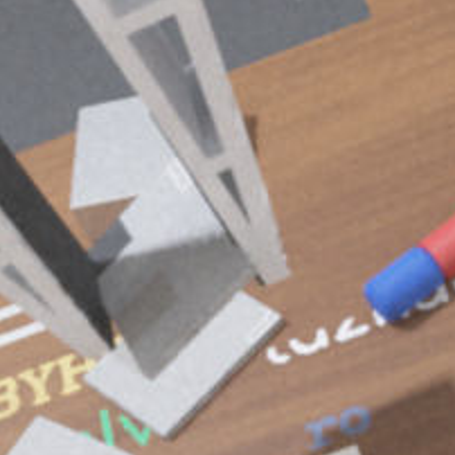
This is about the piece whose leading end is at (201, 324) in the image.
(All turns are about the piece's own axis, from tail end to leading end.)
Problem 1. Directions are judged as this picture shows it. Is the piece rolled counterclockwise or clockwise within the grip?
counterclockwise

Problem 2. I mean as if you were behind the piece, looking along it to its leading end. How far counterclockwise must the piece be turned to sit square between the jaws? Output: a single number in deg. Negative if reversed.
18

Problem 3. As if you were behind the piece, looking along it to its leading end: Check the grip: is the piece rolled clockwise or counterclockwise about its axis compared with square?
clockwise

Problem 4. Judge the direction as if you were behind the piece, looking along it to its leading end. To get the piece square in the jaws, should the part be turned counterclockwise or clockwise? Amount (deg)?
counterclockwise, 18°
